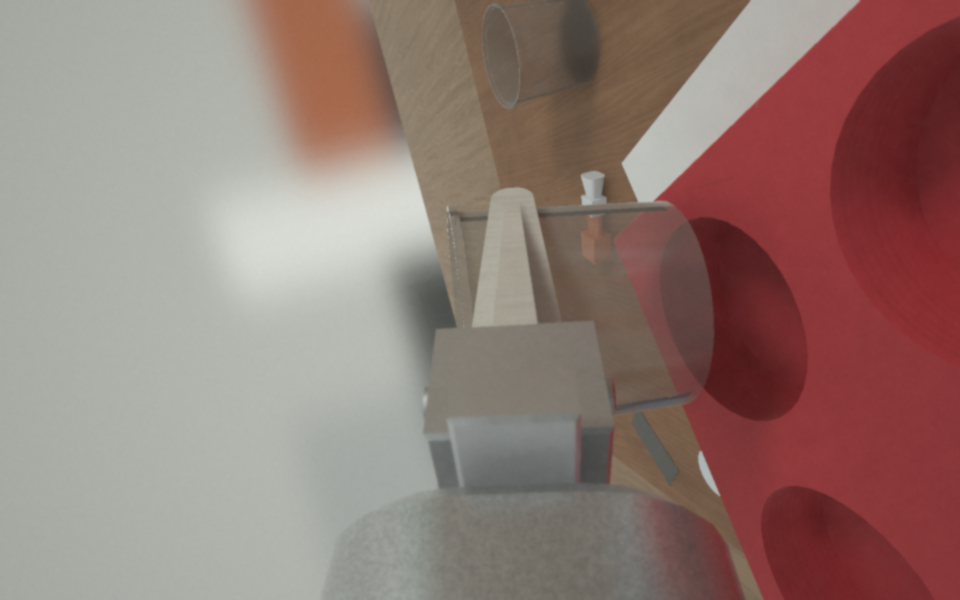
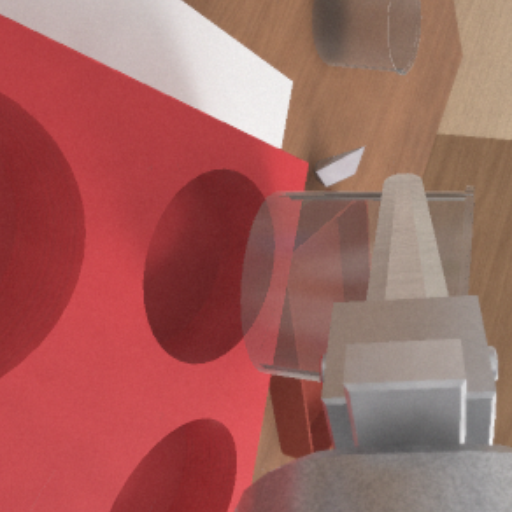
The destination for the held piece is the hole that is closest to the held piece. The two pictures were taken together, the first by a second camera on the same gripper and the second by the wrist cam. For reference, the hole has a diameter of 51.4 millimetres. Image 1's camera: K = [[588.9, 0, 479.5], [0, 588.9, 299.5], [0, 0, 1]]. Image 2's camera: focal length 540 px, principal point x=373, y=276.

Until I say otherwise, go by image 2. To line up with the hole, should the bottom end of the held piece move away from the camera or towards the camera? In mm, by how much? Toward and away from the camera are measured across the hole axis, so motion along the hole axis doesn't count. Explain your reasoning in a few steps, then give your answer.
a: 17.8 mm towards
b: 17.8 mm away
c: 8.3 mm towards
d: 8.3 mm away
Image 2: leading end at x=277, y=282, hole at x=219, y=267
Image 1: leading end at x=665, y=302, hole at x=722, y=319
Let g be the gap along the axis, d the offset away from image 2's camera, and s the offset downward in image 2
s ≈ 0.5 mm
In image 2 it looks 15.3 mm out along the axis: 0.8 g + 0.61 d = 15.3
In image 1 it looks -8.3 mm across the axis (down is positive): -1.0 d + 0.05 s = -8.3
Solving: g = 12.8 mm, d = 8.3 mm
Answer: c

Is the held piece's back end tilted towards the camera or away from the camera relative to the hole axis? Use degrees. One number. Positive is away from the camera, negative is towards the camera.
12
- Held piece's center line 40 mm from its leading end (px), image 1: x=501, y=320
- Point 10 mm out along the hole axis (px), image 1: x=687, y=332
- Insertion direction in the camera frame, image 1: [0.93, -0.29, 0.23]
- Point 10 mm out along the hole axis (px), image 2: x=251, y=274
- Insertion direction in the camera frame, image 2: [-0.91, -0.18, 0.37]
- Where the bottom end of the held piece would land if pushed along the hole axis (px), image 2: x=237, y=273
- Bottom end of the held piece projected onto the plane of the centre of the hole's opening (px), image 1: x=711, y=287
